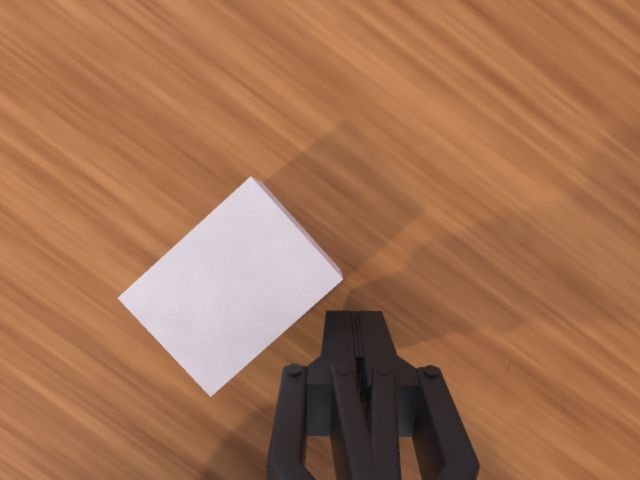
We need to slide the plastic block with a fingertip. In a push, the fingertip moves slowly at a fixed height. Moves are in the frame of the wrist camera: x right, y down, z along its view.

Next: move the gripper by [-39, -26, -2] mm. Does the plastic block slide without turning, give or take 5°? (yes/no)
no

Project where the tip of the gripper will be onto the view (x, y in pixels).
[256, 269]

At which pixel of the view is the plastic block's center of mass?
[238, 281]

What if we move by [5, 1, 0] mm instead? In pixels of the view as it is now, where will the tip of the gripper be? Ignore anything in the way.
[365, 336]

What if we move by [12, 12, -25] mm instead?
[394, 384]
